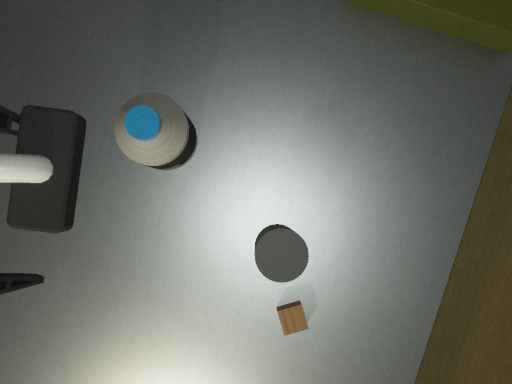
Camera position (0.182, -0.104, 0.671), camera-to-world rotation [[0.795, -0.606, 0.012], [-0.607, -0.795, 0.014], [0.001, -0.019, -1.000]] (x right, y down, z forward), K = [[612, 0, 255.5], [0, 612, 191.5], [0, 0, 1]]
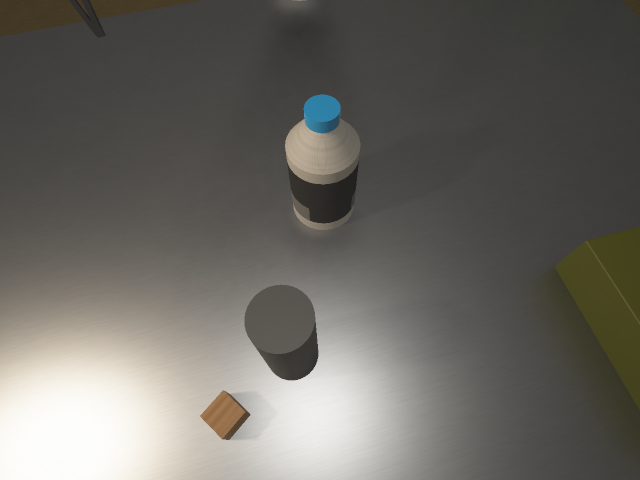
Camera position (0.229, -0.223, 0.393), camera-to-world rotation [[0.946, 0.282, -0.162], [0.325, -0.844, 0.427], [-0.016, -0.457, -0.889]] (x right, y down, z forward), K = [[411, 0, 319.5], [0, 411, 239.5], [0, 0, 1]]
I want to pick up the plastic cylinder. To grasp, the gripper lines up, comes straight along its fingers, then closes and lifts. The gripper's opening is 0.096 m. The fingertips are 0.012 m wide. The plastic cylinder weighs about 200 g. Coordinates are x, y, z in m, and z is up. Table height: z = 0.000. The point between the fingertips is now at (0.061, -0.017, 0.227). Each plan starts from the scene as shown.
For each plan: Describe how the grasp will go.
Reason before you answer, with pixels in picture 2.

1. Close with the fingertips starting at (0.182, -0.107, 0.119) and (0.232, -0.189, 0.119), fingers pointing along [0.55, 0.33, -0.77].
Open fingertips: (316, 259) and (348, 394)
Their height above the table: 0.119 m
Way in: clear.
Between the pads: nothing. They close 0.003 m to the side of it.
Answer: The fingers miss it, and close on air.

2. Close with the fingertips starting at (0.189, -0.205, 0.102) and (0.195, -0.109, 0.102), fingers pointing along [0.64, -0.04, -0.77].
Open fingertips: (278, 399) and (332, 275)
Their height above the table: 0.102 m
Way in: clear.
The fingers overlap it by 0.023 m from their tips.
Width at the pads: 0.048 m
Once gripped, the pads press on it head-on.
Weight: about 200 g
Center of mass: (287, 338)
The pads can hold that.
Answer: It's held firmly, and lifts cleanly.

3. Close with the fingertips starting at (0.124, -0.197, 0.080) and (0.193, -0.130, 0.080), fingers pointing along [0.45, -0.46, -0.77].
Open fingertips: (204, 362) and (321, 308)
Their height above the table: 0.080 m
Way in: clear.
The fingers overlap it by 0.039 m from their tips.
Width at the pads: 0.050 m
Once gripped, the pads press on it about 15° from head-on.
Weight: about 200 g
Center of mass: (287, 338)
The pads can hold that.
Answer: It's held firmly, and lifts cleanly.

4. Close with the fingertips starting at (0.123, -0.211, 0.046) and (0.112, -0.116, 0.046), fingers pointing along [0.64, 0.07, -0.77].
Open fingertips: (206, 387) and (242, 278)
Their height above the table: 0.046 m
Way in: clear.
Between the pads: nothing. They close 0.034 m to the side of it.
Answer: The fingers miss it, and close on air.

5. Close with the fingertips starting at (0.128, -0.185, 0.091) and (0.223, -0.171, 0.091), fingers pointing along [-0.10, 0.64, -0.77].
Open fingertips: (212, 346) and (342, 370)
Their height above the table: 0.091 m
Way in: clear.
The fingers overlap it by 0.010 m from their tips.
They meet a corner or a slope.
That's too steep for friction to hold.
Answer: It slips out as the fingers close.

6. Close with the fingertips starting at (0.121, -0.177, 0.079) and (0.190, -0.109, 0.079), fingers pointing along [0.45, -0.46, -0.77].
Open fingertips: (213, 335) and (326, 285)
Their height above the table: 0.079 m
Way in: clear.
The fingers overlap it by 0.013 m from their tips.
They meet a corner or a slope.
That's too steep for friction to hold.
Answer: It slips out as the fingers close.

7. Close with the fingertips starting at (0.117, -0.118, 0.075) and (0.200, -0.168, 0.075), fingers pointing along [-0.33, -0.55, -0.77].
Open fingertips: (240, 270) and (313, 359)
Their height above the table: 0.075 m
Way in: clear.
The fingers overlap it by 0.039 m from their tips.
Width at the pads: 0.050 m
Once gripped, the pads press on it about 15° from head-on.
Weight: about 200 g
Center of mass: (287, 338)
The pads can hold that.
Answer: It's held firmly, and lifts cleanly.
